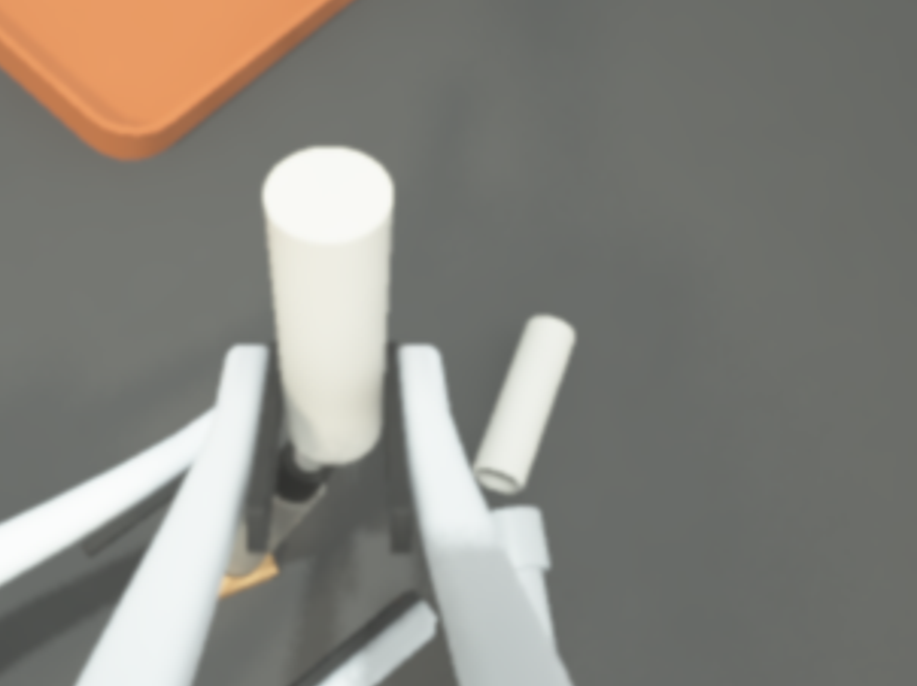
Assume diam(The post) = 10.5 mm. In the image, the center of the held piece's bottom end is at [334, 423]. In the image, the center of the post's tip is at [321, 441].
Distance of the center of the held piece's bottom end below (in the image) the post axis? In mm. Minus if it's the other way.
1.6
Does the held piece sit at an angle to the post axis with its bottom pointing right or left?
Right
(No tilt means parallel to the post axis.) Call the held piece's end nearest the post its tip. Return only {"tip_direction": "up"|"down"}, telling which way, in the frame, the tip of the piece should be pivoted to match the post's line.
{"tip_direction": "up"}
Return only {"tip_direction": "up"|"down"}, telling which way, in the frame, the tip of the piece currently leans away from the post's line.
{"tip_direction": "down"}
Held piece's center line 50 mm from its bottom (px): [328, 198]
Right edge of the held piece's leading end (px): [380, 421]
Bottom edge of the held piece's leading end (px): [333, 464]
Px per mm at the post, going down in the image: 5.7
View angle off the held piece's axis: 30 degrees
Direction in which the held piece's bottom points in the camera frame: [0.00, 0.55, 0.83]
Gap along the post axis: 13.7 mm
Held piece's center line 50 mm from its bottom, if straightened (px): [444, 275]
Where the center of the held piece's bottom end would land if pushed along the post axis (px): [313, 449]
